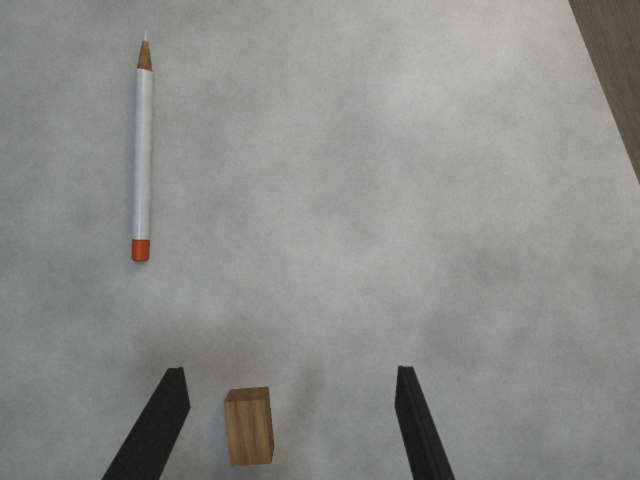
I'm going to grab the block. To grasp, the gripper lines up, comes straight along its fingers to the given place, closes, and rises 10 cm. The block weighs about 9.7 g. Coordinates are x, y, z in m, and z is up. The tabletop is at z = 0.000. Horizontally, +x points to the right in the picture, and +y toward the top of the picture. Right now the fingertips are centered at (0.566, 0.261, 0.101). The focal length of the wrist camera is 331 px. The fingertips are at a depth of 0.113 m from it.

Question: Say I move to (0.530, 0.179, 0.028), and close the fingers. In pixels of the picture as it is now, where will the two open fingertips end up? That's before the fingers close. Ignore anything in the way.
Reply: (181, 454) and (302, 454)

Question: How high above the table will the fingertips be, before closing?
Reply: 0.028 m

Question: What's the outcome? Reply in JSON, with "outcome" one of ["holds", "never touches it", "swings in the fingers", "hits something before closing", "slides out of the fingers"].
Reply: {"outcome": "never touches it"}
